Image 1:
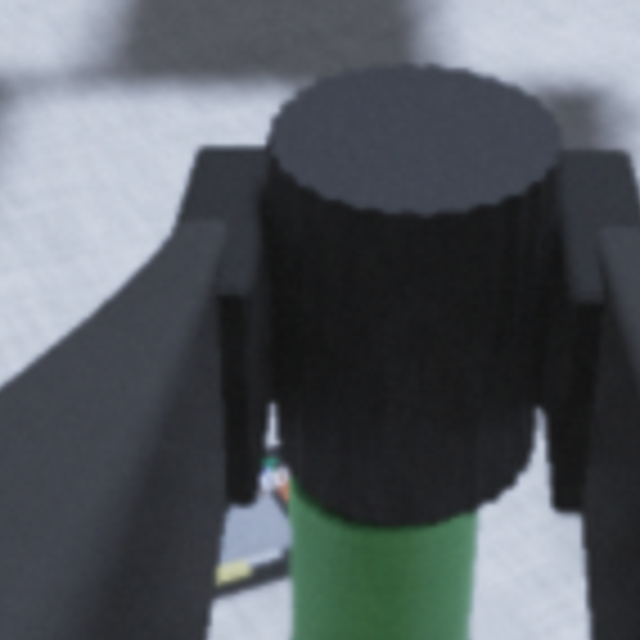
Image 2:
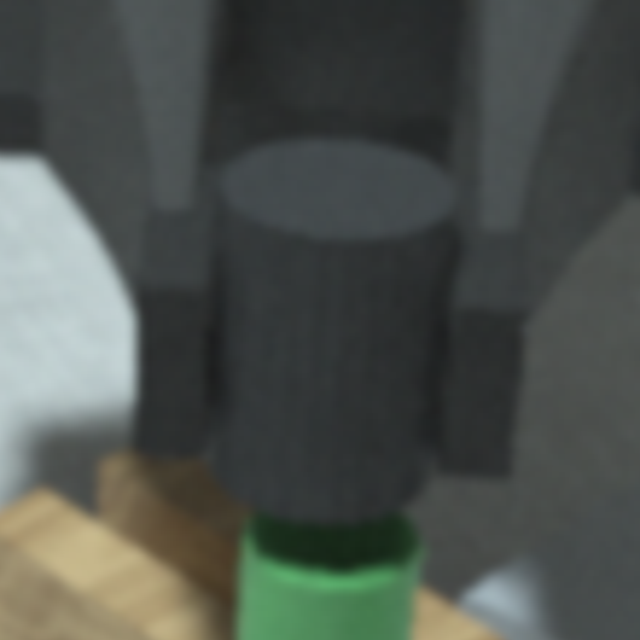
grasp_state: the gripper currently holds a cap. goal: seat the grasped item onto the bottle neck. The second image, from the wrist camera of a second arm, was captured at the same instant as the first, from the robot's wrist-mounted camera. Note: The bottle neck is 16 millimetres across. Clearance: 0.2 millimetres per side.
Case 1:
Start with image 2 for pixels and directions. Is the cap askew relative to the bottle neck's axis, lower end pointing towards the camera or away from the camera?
towards
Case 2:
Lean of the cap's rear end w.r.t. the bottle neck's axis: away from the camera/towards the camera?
away
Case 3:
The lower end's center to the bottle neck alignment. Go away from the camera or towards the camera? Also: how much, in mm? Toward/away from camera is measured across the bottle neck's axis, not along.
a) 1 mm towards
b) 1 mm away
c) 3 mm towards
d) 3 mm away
c
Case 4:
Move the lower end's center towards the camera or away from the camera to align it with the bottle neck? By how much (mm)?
towards, 3 mm
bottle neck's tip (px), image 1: (385, 465)
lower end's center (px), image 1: (405, 434)
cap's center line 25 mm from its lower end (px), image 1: (414, 161)
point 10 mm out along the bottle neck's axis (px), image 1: (388, 367)
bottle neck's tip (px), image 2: (333, 533)
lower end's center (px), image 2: (320, 464)
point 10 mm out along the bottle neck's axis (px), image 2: (339, 439)
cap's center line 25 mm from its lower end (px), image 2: (336, 212)
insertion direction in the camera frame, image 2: [-0.04, 0.86, 0.51]
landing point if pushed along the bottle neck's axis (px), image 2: (316, 515)
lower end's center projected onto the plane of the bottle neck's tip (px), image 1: (404, 488)
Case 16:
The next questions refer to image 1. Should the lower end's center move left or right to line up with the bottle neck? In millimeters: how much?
left, 2 mm
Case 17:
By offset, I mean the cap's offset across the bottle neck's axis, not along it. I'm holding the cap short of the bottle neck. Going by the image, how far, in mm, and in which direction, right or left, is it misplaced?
2 mm, right
